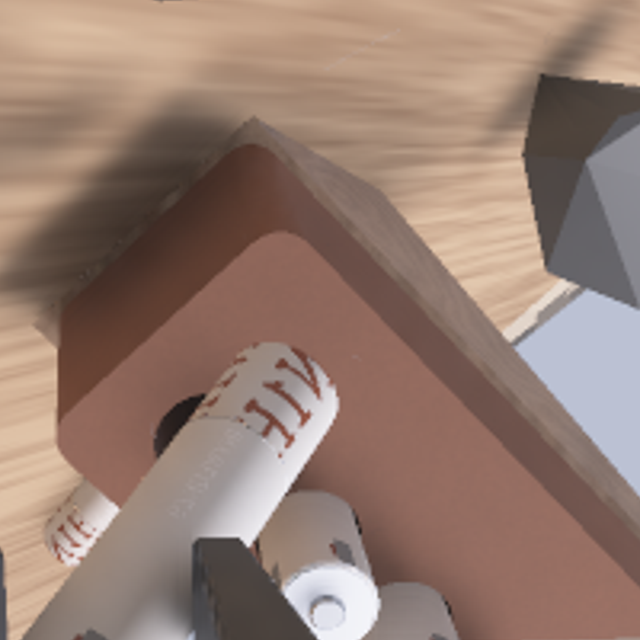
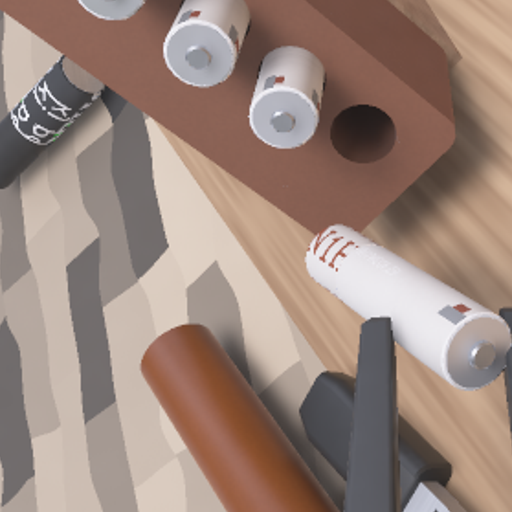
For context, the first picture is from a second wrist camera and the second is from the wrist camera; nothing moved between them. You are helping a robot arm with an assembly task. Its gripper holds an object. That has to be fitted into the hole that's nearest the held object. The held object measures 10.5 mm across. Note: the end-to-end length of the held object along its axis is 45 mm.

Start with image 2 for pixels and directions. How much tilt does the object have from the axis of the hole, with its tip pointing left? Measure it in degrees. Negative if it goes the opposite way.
+25.9
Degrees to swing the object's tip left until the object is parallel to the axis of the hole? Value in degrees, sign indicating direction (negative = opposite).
-25.9
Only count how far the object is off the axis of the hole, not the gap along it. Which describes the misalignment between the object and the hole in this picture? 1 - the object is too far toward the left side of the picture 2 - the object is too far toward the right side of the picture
1
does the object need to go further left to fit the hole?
no
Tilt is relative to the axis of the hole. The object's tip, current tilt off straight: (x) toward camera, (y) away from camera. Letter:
y
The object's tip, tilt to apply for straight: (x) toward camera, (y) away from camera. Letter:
x
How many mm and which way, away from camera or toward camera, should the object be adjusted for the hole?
13.9 mm toward the camera.
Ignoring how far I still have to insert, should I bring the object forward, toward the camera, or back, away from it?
I should bring it forward.
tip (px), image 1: (284, 389)
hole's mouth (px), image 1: (208, 443)
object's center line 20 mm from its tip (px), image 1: (189, 521)
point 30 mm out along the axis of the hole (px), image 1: (232, 590)
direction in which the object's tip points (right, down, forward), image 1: [0.47, -0.61, 0.64]
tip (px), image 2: (334, 255)
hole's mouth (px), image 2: (363, 134)
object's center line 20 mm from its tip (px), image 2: (390, 293)
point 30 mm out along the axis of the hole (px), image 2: (358, 231)
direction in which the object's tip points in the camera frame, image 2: [-0.46, -0.25, 0.85]
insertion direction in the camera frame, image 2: [0.00, -0.55, 0.84]
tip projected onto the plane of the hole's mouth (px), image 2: (339, 201)
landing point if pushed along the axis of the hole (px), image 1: (266, 323)
